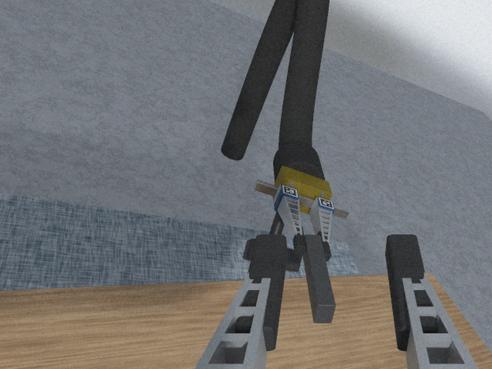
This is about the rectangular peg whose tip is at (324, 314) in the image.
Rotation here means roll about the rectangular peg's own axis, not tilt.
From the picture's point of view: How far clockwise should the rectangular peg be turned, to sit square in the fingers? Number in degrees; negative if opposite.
14

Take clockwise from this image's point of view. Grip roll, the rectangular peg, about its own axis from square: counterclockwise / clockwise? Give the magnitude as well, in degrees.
14° counterclockwise

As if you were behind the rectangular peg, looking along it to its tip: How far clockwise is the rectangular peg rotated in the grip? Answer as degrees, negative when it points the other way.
14
